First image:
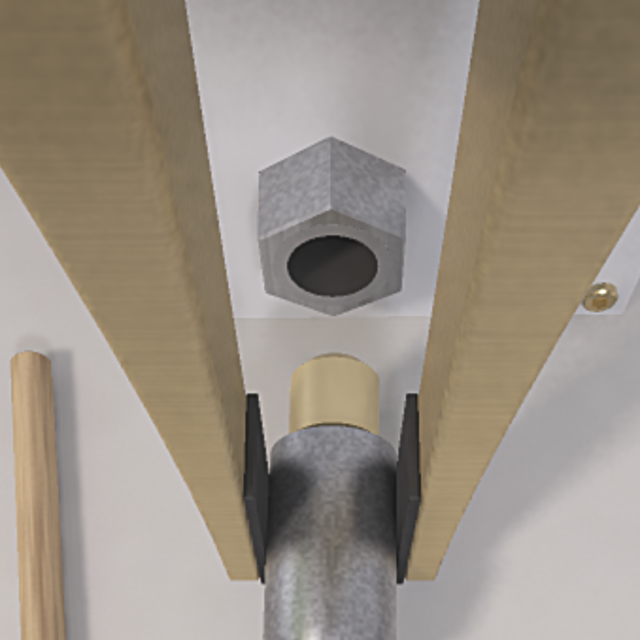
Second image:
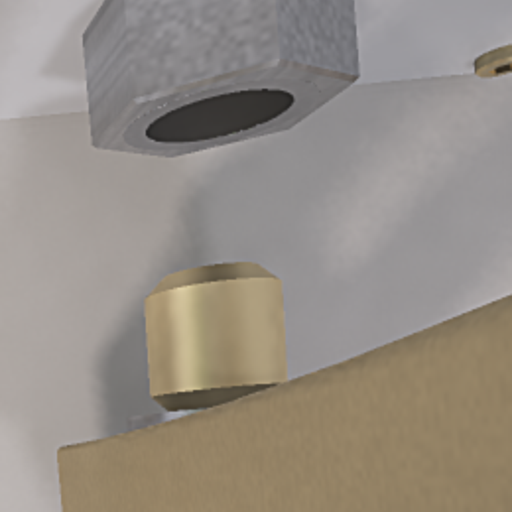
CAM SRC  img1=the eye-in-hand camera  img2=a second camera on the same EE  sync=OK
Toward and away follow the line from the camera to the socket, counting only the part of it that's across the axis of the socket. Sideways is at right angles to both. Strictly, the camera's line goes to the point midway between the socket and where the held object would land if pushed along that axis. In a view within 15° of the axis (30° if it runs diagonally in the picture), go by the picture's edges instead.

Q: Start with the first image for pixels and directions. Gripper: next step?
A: Shift the gripped connector 5.1 mm toward the camera. Then push it straight in.
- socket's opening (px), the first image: (332,267)
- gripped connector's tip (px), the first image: (335,370)
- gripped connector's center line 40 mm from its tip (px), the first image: (329,633)
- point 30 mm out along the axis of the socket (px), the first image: (332,454)
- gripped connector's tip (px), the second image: (210,272)
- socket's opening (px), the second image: (217,117)
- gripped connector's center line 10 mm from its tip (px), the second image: (216,370)
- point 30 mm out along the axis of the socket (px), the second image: (243,428)
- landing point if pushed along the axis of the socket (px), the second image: (198,136)
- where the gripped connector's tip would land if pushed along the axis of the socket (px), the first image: (335,290)
